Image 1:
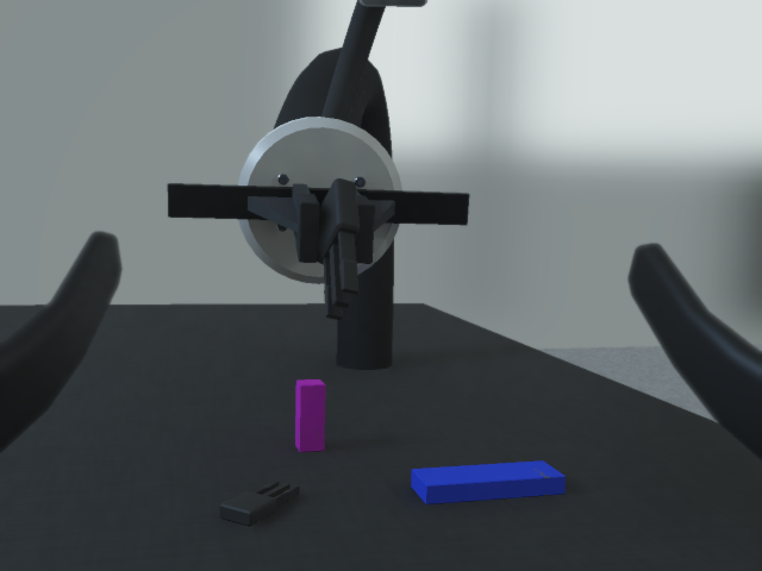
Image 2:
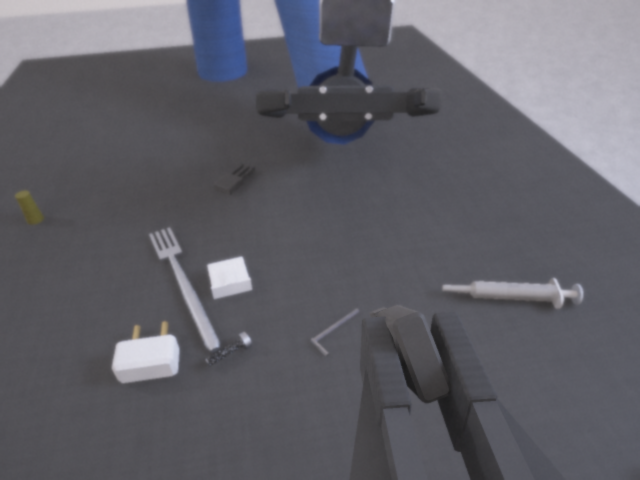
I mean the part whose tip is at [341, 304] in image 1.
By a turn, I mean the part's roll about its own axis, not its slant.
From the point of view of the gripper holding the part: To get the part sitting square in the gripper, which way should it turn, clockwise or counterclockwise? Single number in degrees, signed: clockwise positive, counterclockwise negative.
+17
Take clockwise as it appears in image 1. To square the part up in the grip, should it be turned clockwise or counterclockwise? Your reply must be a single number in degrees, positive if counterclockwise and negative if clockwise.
+17
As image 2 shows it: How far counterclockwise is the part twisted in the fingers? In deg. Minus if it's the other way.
+17
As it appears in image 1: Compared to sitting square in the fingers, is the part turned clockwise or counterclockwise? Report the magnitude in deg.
17° clockwise
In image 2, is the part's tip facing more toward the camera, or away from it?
Away
